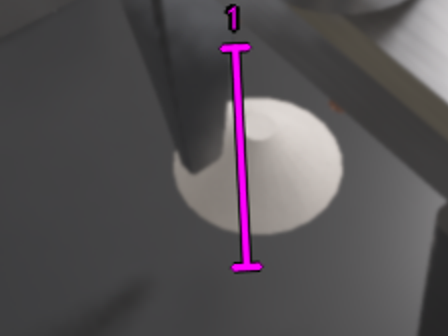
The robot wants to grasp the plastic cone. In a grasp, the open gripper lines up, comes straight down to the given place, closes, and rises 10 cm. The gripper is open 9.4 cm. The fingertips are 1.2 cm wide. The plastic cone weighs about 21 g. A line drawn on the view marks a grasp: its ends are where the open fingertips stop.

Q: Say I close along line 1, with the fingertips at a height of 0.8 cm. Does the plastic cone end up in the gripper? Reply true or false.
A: false
